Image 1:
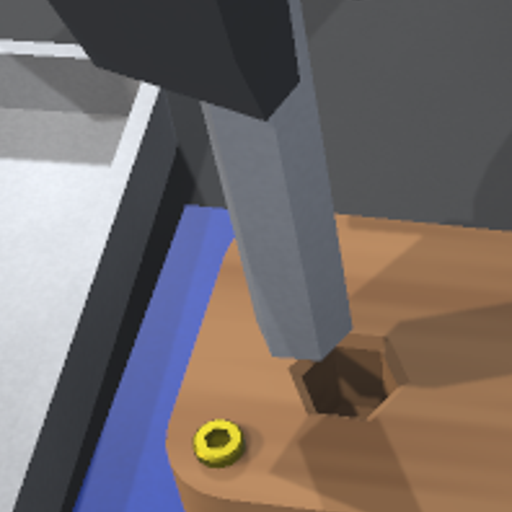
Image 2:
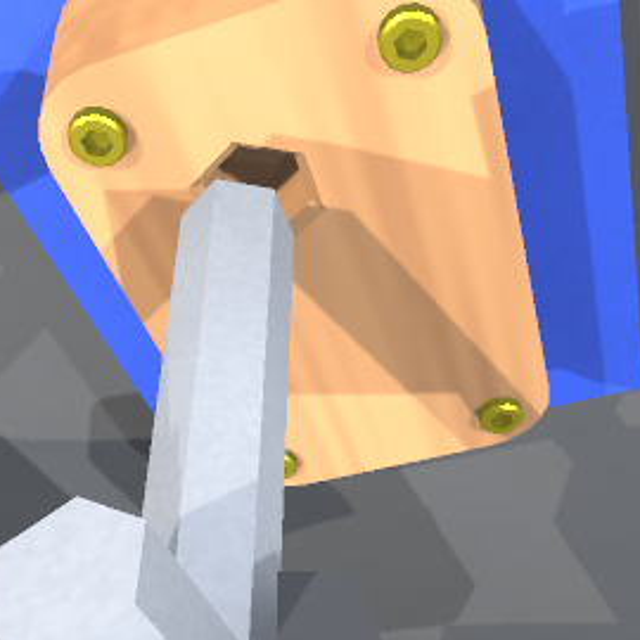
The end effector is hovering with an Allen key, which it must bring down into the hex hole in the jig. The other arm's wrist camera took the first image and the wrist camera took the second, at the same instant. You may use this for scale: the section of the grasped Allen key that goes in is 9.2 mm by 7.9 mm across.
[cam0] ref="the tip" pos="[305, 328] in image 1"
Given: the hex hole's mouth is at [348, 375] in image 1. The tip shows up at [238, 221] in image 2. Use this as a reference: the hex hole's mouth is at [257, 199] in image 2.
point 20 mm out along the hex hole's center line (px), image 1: [333, 233]
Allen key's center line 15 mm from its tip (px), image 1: [282, 219]
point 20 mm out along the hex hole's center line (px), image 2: [256, 369]
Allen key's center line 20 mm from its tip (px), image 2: [222, 405]
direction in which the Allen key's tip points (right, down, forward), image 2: [0.03, -0.83, 0.56]
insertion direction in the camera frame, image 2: [-0.01, -0.84, 0.54]
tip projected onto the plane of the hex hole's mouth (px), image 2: [239, 166]
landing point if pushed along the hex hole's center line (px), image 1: [311, 373]

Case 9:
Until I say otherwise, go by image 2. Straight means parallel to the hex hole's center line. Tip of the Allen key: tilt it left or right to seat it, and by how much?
Left by 2°

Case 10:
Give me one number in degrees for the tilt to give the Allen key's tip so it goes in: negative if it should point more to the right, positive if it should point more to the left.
+2°

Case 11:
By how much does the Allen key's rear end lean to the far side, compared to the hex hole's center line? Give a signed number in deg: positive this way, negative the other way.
-1

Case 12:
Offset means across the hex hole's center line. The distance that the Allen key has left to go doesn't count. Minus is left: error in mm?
-1.6 mm

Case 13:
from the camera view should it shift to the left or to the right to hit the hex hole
to the right

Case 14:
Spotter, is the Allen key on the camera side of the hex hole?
Yes

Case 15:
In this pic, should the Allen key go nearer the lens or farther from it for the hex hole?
Farther
